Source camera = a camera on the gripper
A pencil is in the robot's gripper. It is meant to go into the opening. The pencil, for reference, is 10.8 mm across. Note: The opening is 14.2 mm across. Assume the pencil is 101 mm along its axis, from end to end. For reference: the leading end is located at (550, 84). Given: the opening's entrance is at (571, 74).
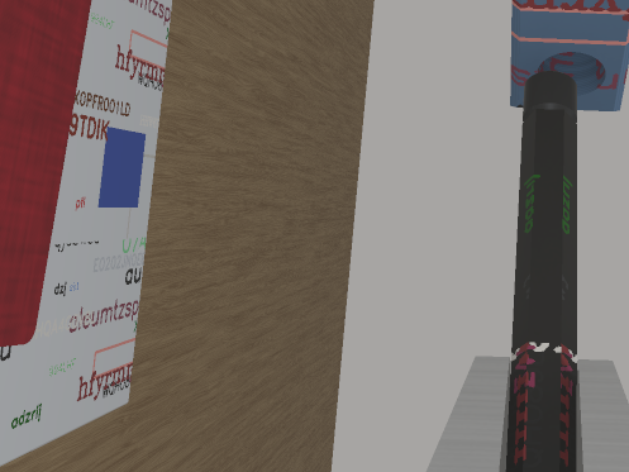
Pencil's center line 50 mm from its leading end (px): (545, 310)
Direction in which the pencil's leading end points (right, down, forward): [0.04, -0.81, 0.59]
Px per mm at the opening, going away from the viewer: 3.1
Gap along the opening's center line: 2.8 mm
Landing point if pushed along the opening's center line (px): (551, 74)
